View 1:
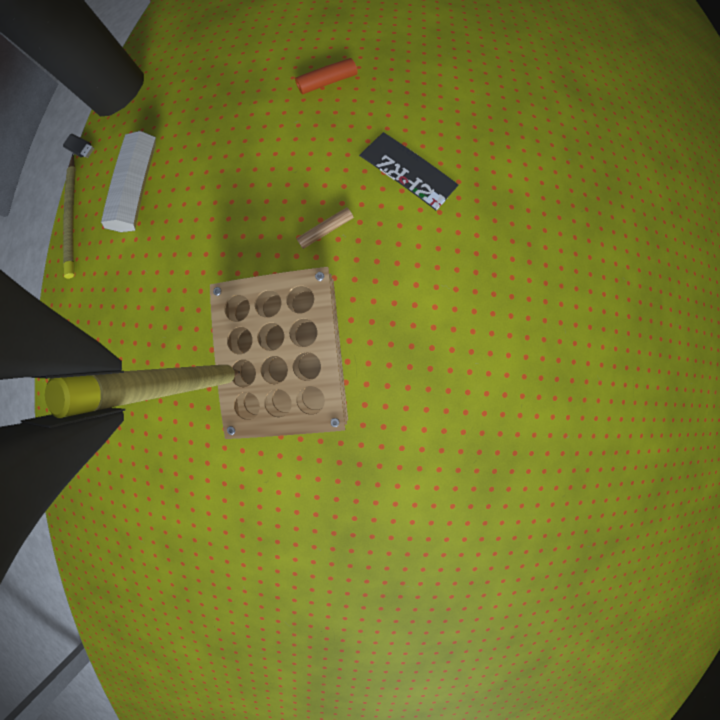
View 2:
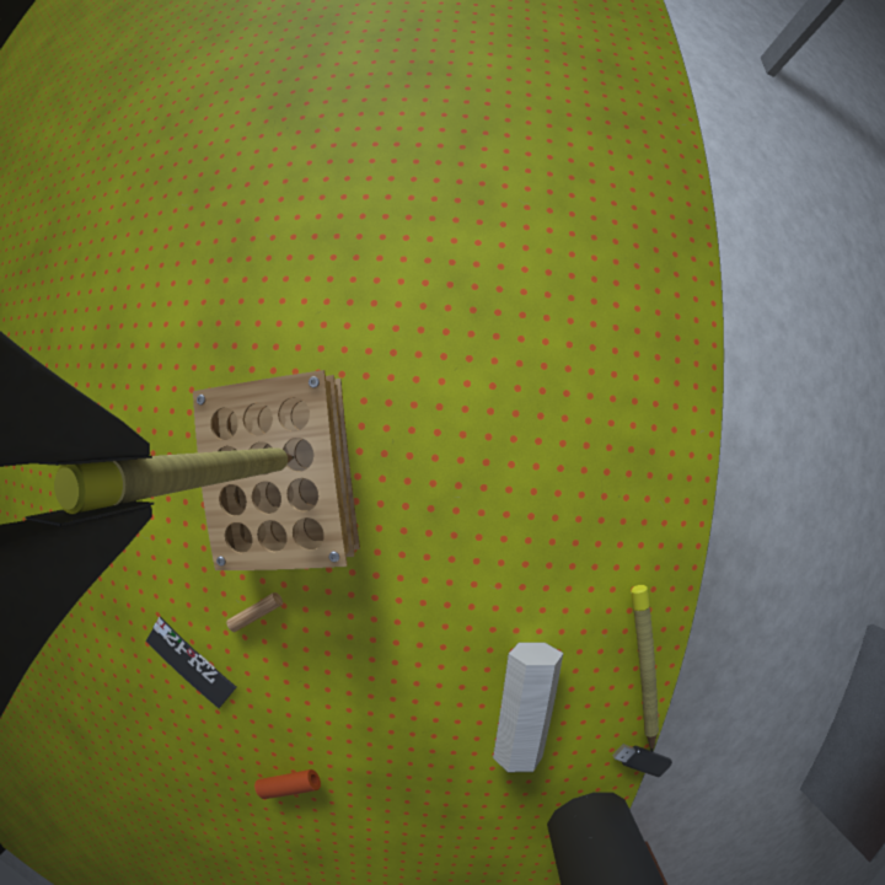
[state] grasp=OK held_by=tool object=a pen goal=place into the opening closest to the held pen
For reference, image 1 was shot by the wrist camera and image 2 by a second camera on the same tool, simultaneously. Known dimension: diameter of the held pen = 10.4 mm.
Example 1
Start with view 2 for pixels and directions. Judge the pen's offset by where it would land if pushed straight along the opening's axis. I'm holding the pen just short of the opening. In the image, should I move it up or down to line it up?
up
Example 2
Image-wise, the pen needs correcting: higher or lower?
Higher
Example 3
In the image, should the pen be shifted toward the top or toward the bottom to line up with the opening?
Toward the top
